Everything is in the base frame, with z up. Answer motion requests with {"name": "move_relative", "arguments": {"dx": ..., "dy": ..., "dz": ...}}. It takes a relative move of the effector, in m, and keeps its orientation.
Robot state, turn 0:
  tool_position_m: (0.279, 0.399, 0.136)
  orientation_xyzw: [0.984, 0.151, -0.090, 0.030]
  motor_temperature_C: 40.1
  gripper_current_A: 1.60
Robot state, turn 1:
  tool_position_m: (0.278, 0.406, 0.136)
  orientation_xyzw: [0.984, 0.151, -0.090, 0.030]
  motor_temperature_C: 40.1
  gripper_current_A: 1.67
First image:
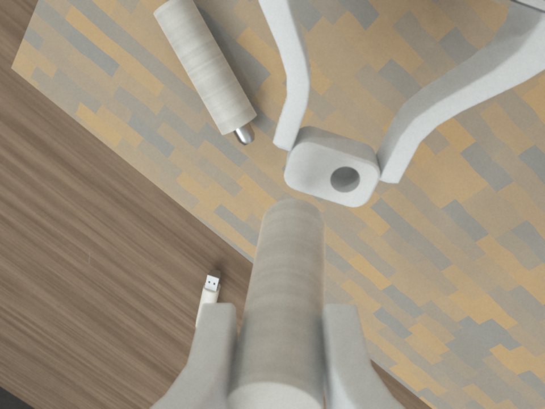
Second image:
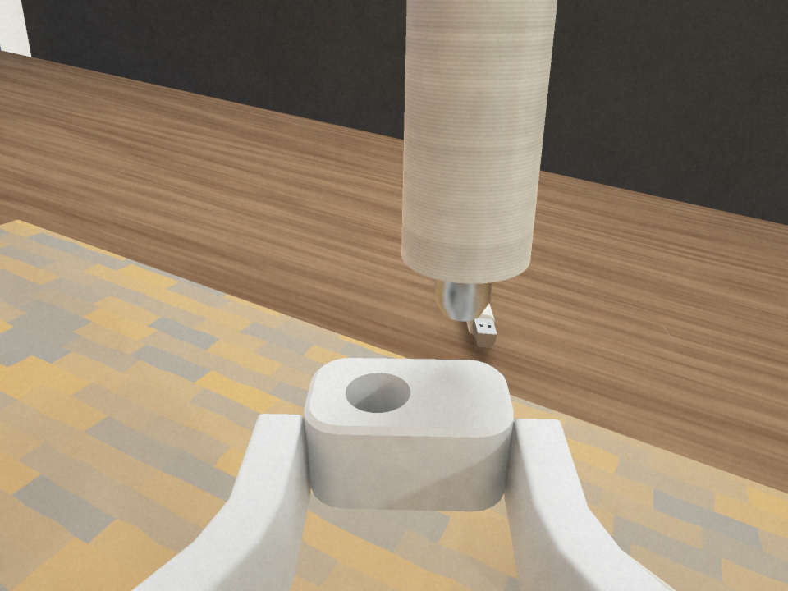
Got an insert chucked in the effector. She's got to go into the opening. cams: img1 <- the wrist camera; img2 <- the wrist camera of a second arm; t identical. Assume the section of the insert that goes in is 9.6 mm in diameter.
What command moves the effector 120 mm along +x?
{"name": "move_relative", "arguments": {"dx": 0.120, "dy": 0.000, "dz": 0.000}}

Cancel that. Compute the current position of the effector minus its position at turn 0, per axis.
(-0.001, 0.007, 0.000)

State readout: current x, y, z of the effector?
(0.278, 0.406, 0.136)
